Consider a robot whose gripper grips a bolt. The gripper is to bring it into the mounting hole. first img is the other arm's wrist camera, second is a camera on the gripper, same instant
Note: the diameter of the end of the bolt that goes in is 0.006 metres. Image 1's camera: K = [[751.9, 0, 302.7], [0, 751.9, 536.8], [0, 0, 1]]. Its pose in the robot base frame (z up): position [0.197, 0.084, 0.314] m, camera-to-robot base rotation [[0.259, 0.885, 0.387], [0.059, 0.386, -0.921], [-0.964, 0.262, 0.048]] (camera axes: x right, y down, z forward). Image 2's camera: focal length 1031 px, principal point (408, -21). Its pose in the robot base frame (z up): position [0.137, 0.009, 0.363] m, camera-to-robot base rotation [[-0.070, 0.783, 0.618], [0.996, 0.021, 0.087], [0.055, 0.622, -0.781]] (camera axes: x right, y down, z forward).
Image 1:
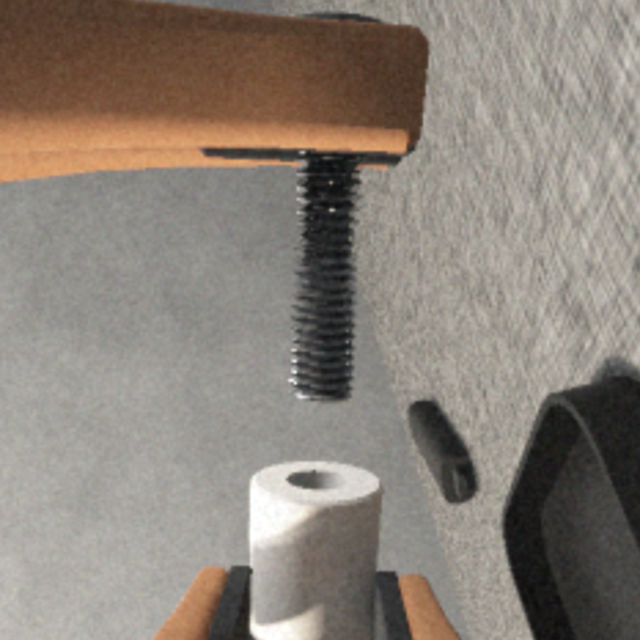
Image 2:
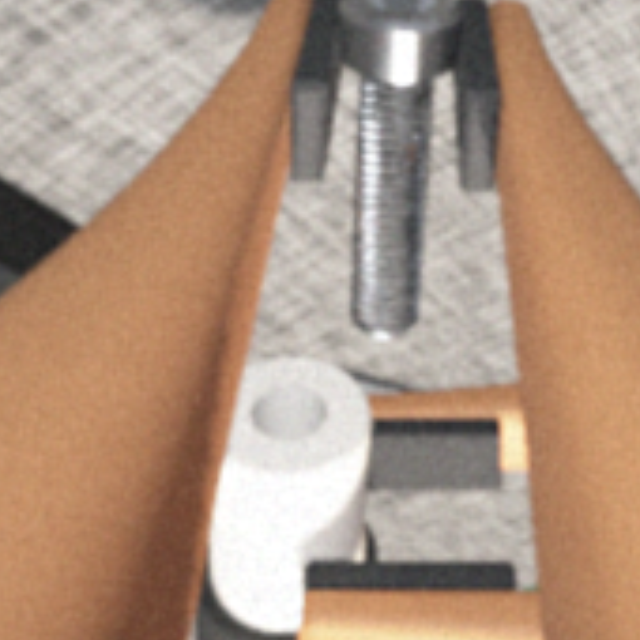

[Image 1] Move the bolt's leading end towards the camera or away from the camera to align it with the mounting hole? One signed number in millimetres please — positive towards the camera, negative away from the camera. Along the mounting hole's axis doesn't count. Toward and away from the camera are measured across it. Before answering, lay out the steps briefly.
Image 1: tip at (320, 396), mounting hole at (317, 479)
Image 2: tip at (384, 316), mounting hole at (289, 411)
Let g be the gap along the axis, d the offset away from image 1's camera, and s the offset to the right in image 1
s ≈ 0.1 mm
In image 1 it looks 7.7 mm out along the axis: 0.95 g + 0.31 d = 7.7
In image 2 it looks 7.8 mm across the axis (right is positive): -0.99 d + 0.11 s = 7.8
Solving: g = 10.7 mm, d = -7.9 mm
So: -7.9

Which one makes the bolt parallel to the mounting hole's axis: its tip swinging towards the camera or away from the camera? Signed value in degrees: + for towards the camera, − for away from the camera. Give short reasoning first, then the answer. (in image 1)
If it were straight, the bolt would be seen about 78° from end-on
It's seen about 78° from end-on
Its rear end leans 78 - 78 = 0°
So: 0
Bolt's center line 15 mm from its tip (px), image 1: (327, 220)
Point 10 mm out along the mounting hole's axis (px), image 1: (320, 386)
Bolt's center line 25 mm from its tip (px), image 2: (399, 47)
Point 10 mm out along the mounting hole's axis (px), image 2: (290, 319)
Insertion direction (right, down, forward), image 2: [-0.05, 0.93, 0.37]
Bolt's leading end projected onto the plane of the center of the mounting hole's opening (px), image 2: (379, 415)
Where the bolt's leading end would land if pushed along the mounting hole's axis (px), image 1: (316, 505)
